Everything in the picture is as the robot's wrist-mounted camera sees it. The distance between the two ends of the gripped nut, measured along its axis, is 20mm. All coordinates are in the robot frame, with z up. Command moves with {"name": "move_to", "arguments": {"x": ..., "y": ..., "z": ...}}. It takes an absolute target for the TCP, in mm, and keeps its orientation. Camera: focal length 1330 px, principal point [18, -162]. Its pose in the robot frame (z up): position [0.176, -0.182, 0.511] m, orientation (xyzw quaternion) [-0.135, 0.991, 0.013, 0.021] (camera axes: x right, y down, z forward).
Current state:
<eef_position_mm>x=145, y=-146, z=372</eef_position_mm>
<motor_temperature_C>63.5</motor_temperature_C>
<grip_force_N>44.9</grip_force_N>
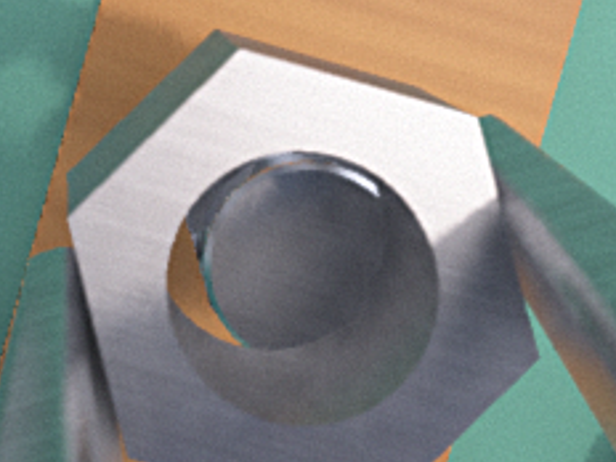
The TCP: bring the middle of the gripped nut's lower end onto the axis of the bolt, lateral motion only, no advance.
{"name": "move_to", "arguments": {"x": 139, "y": -142, "z": 372}}
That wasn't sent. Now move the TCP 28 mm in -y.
{"name": "move_to", "arguments": {"x": 145, "y": -174, "z": 372}}
